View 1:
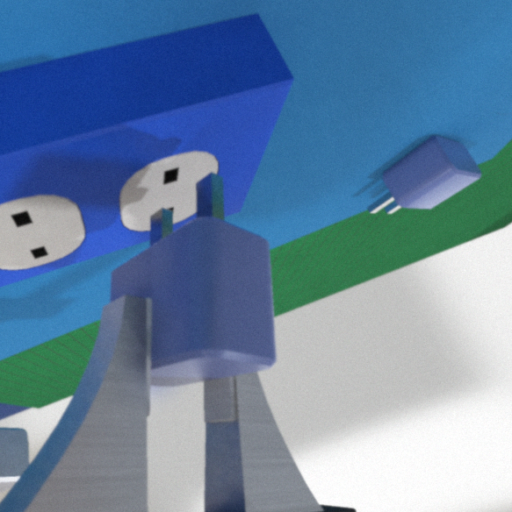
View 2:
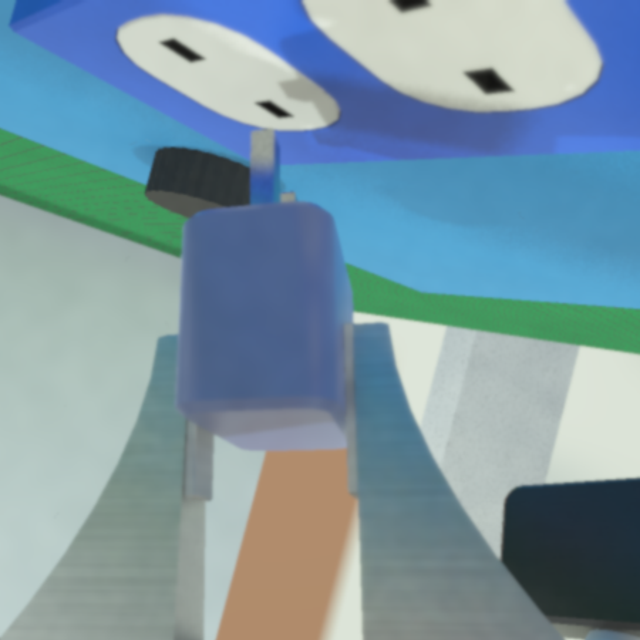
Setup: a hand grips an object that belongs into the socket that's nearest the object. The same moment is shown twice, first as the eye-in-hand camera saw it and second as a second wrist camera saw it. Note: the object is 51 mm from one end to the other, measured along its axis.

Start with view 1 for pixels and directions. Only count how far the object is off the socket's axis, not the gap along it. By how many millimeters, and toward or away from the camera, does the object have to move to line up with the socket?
14.9 mm away from the camera.

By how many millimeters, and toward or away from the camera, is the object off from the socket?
14.9 mm toward the camera.

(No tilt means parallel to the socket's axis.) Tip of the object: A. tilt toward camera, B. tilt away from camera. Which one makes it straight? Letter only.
A

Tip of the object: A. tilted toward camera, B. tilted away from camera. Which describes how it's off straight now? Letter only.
B

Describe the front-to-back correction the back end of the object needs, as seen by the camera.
Leaning away from the camera

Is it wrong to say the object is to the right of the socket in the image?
No

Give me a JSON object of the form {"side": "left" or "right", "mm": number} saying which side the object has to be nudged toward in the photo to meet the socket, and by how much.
{"side": "left", "mm": 4.1}

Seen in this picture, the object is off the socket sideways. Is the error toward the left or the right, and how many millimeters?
Toward the right, 4.1 mm

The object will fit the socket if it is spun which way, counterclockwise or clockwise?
counterclockwise

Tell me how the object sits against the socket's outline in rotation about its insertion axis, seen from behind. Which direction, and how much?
Clockwise, 33 degrees

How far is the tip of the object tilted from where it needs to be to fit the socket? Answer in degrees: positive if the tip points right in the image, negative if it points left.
+20°

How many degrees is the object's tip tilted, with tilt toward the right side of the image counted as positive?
20°
